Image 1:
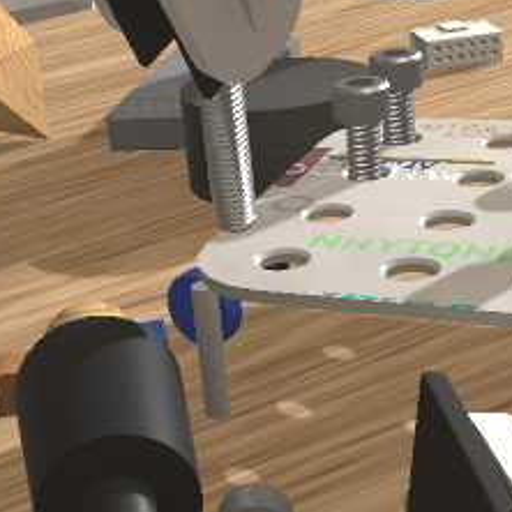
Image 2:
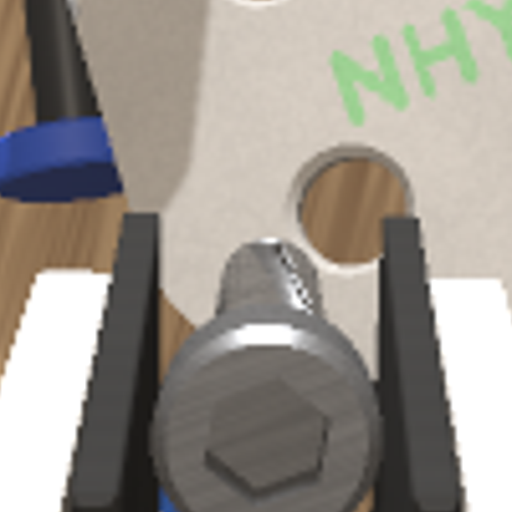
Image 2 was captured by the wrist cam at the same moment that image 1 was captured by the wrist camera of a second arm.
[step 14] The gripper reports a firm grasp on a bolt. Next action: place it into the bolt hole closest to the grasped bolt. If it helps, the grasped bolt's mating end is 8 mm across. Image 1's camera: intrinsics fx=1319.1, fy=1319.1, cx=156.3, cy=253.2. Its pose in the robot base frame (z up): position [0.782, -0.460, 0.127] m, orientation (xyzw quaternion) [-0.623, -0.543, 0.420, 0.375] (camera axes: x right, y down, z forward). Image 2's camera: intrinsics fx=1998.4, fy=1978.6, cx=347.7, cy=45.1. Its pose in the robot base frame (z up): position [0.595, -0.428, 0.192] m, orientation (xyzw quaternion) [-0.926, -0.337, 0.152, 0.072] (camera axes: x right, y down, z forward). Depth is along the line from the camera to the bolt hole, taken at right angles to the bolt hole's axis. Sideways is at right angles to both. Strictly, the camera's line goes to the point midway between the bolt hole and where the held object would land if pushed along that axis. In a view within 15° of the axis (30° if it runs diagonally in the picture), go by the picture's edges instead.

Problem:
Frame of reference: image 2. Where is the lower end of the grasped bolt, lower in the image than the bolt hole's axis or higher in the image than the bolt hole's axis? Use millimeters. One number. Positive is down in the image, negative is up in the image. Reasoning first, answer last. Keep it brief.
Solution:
Tip at [270, 285], bolt hole at [349, 209]
Gap along the axis ≈ 10.0 mm
Pushed straight in, it lands at [302, 300]
Its miss has a component of 102.2 px down in the image
Scale that way ≈ 11.93 px/mm
Offset = 102.2 / 11.93 = 8.6 mm
=> 8.6
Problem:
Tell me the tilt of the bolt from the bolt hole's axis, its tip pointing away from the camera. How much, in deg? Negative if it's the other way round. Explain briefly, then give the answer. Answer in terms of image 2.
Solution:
Tip at [270, 285]
50 mm back along its center line: [267, 437]
If it were straight, that would be at [25, 177]
The difference has a component of 314.6 px toward the camera
At about 17.26 px/mm, that's 314.6 / 17.26 = 18.2 mm
Its back end leans asin(18.2 / 50) = 21° that way, so its tip points away from the camera
=> 21
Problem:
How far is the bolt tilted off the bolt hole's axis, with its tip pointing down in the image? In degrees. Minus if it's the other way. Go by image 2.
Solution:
-7
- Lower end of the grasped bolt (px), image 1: [235, 219]
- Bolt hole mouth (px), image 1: [282, 258]
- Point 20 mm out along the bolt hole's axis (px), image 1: [273, 159]
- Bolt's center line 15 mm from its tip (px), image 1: [228, 158]
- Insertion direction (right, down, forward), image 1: [0.11, 0.92, 0.37]
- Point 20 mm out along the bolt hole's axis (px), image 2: [286, 167]
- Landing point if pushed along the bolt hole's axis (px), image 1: [240, 268]
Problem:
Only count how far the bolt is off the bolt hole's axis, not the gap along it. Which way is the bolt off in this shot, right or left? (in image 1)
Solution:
It's off to the left.
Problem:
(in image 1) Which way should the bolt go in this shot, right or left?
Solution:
It should go right.
